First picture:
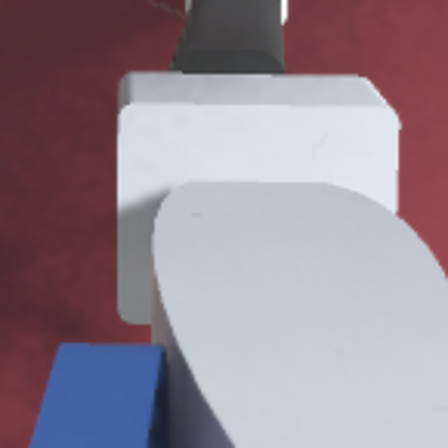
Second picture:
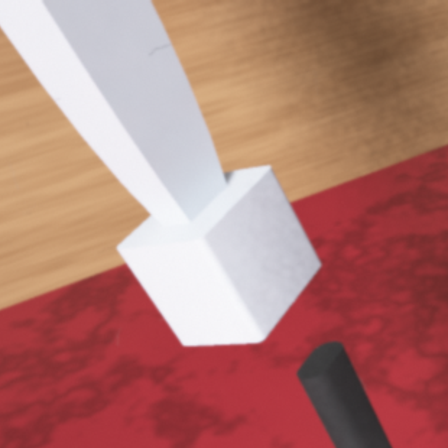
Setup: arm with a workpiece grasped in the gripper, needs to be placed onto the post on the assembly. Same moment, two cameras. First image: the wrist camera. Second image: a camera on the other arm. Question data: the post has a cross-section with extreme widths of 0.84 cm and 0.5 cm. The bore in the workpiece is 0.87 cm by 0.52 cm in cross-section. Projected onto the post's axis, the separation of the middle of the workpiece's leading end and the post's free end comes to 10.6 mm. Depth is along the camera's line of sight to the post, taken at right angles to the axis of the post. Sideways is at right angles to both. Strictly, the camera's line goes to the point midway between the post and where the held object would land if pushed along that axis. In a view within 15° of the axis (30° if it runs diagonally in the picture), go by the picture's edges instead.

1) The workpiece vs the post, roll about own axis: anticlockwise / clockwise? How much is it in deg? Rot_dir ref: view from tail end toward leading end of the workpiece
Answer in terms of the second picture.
0°
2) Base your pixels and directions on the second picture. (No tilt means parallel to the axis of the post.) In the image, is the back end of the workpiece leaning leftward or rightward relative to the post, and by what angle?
Leftward, 2°
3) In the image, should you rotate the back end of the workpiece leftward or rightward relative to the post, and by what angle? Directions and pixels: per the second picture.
Rightward, 2°
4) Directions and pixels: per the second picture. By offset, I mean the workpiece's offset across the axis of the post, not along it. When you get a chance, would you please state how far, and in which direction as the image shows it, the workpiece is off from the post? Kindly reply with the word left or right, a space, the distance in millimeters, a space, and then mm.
left 4 mm
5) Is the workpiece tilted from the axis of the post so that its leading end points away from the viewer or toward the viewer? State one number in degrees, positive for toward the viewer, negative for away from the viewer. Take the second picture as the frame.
-2
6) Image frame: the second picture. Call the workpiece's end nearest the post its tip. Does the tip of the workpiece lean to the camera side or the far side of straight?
It leans to the far side, by 2°.
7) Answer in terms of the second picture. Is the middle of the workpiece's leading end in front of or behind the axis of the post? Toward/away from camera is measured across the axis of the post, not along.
Behind
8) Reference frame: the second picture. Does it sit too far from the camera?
Yes.
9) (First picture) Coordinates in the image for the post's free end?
(227, 85)
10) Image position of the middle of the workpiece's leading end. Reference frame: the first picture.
(244, 175)
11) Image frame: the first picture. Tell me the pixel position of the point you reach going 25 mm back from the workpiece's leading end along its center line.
(267, 247)
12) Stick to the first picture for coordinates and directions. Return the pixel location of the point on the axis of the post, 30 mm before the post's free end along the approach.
(219, 149)
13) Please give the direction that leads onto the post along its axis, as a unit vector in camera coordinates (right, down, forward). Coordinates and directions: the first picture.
[-0.02, -0.29, 0.96]
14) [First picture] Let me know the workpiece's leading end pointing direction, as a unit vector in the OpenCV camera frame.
[-0.08, -0.29, 0.95]
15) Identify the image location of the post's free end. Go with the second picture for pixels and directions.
(320, 359)
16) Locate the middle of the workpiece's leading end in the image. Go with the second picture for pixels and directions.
(255, 304)
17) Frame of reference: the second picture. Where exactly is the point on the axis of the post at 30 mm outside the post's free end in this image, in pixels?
(220, 162)
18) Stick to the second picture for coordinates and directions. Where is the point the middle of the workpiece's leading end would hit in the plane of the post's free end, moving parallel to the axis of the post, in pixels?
(288, 366)
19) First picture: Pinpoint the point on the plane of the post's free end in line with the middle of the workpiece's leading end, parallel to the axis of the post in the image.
(245, 151)
